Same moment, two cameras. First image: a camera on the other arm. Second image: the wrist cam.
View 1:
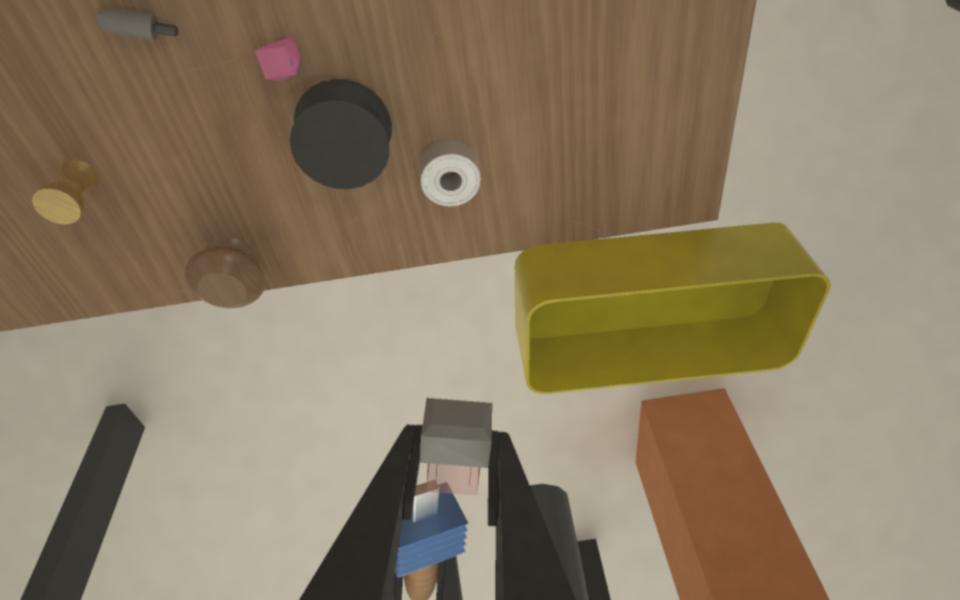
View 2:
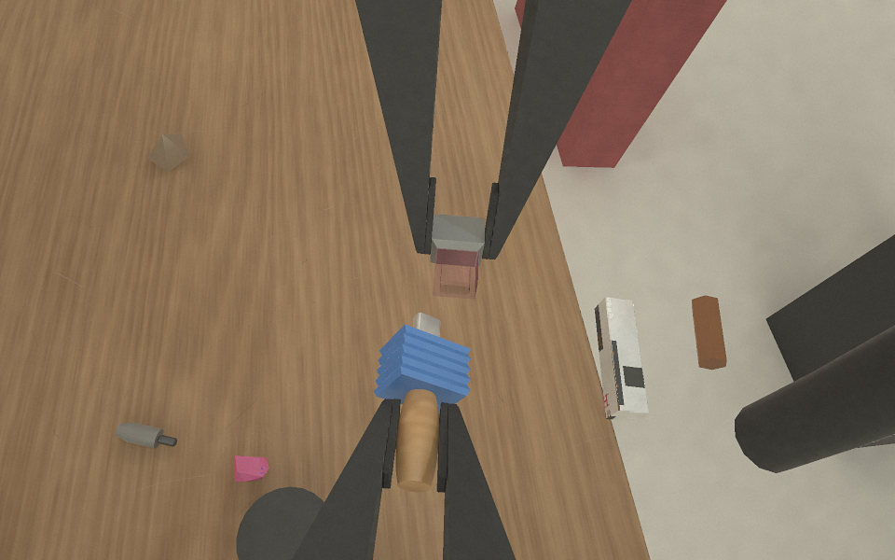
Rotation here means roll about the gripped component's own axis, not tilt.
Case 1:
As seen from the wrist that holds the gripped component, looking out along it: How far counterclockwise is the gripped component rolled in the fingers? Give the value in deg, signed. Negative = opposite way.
-27.0
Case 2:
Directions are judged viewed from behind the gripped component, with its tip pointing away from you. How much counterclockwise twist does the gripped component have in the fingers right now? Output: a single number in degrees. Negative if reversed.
-27.0
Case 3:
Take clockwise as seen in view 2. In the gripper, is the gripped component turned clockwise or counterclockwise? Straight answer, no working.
clockwise
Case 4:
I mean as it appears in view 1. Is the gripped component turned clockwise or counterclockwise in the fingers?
counterclockwise
